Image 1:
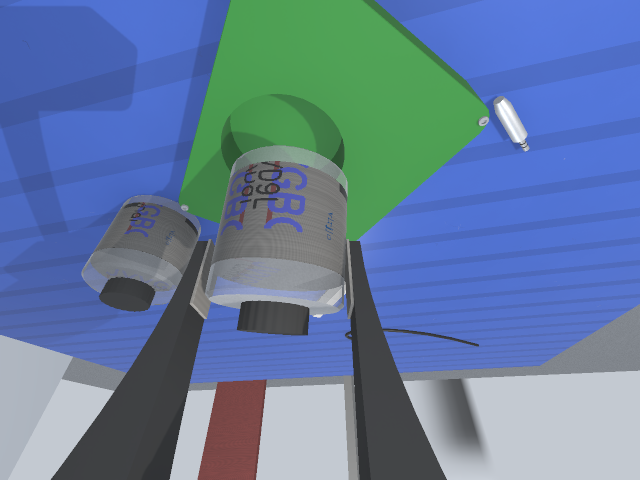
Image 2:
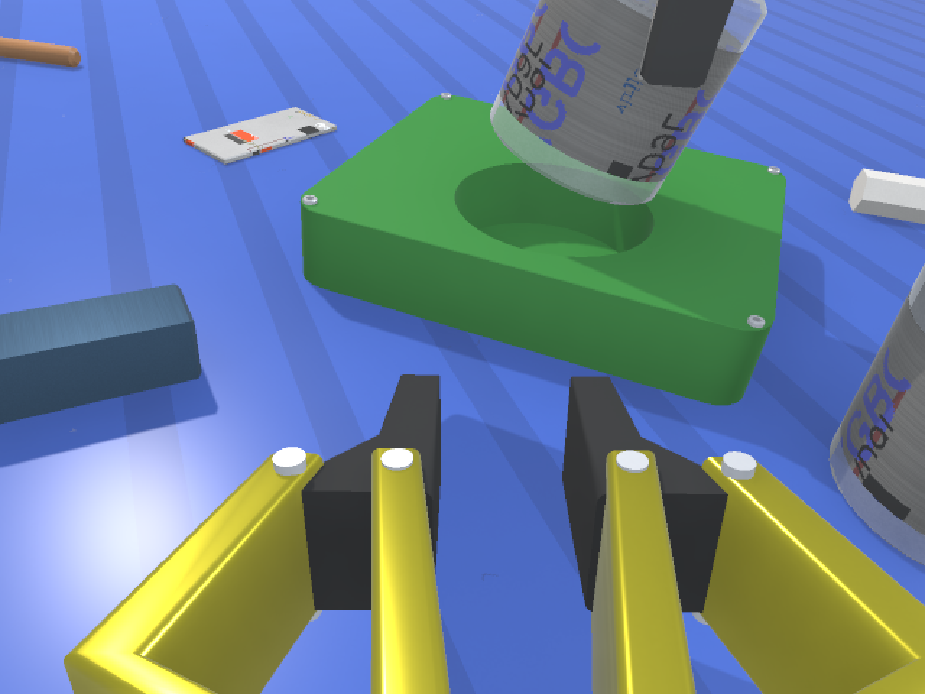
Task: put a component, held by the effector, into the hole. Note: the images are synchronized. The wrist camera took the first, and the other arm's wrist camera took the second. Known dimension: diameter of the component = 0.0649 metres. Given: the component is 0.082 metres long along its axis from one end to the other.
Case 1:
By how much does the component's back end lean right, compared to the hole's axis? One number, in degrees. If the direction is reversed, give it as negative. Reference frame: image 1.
-1

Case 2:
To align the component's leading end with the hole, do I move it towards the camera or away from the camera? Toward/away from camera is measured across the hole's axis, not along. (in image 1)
Towards

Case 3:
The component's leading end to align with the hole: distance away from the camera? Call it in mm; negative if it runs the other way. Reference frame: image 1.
-3.9

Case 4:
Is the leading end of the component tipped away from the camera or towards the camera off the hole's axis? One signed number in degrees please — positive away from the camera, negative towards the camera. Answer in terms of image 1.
-17

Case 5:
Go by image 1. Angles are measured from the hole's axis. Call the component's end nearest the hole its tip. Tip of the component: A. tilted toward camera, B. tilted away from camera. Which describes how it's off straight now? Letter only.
A

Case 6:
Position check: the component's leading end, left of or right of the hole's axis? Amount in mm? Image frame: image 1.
Right, 5.7 mm

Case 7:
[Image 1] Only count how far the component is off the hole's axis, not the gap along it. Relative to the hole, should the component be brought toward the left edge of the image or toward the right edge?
It should be brought toward the left edge.

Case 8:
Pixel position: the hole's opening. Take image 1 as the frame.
(283, 157)

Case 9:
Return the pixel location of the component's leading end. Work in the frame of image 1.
(290, 182)

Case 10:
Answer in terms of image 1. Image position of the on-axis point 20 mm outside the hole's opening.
(280, 178)

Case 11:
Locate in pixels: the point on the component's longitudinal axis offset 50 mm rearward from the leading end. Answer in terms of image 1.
(280, 266)

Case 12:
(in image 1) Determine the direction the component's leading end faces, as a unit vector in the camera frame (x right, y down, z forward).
[0.06, -0.93, 0.36]

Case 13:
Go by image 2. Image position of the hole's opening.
(554, 205)

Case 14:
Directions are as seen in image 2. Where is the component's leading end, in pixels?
(571, 155)

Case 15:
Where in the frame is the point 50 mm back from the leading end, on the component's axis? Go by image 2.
(643, 18)

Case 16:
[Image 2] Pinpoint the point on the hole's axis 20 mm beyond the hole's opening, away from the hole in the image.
(563, 153)

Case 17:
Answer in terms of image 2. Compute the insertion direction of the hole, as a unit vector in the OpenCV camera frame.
[-0.10, 0.80, 0.59]

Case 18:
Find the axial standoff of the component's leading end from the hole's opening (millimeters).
17.0 mm

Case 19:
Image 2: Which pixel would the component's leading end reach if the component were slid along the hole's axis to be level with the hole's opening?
(563, 199)

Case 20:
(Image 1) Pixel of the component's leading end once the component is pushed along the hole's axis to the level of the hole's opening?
(292, 164)

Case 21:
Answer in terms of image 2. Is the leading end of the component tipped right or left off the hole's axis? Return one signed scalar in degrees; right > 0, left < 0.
-17

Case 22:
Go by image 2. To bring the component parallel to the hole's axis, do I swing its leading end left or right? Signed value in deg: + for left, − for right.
-17
